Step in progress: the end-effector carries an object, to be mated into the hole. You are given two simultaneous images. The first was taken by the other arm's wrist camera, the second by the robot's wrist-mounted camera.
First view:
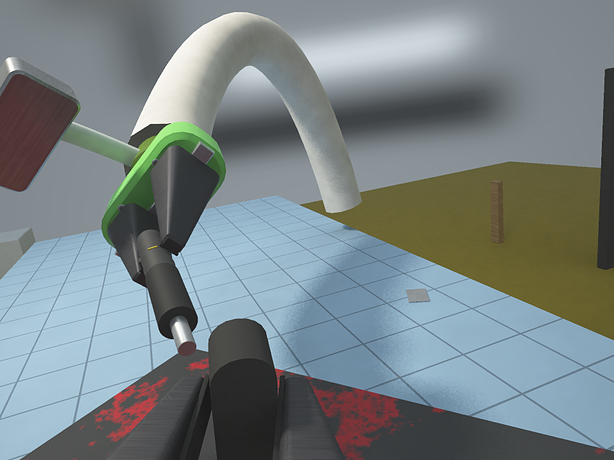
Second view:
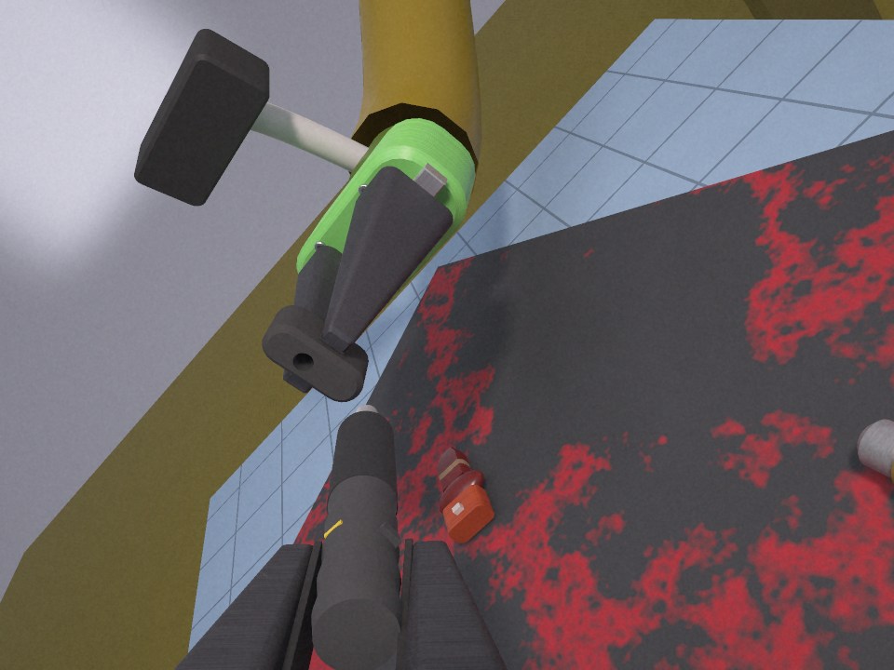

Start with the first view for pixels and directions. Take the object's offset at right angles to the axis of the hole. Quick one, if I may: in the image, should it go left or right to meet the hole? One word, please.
right
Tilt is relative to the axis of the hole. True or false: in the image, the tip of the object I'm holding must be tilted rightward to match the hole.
False
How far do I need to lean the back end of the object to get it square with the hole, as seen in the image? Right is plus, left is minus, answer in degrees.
13°
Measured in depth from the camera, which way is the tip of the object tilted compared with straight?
Away from the camera
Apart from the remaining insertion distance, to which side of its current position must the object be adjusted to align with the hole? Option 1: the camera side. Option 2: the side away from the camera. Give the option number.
1
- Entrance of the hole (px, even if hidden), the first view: [240, 361]
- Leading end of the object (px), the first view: [187, 348]
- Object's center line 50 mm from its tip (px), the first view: [161, 274]
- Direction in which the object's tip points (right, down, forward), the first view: [0.43, 0.40, -0.81]
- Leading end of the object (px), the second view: [366, 415]
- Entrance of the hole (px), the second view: [303, 362]
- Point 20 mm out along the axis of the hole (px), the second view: [289, 396]
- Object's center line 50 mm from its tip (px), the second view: [362, 513]
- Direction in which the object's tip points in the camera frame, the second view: [-0.10, -0.25, 0.96]
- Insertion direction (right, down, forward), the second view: [0.00, -0.44, 0.90]
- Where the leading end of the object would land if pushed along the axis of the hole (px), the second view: [377, 359]
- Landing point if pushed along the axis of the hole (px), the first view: [185, 423]
